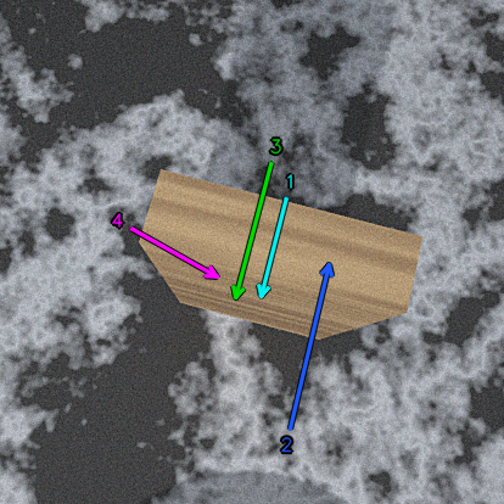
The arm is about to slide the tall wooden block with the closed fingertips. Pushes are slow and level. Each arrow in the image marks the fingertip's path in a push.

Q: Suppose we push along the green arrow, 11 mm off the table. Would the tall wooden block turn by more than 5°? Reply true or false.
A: true
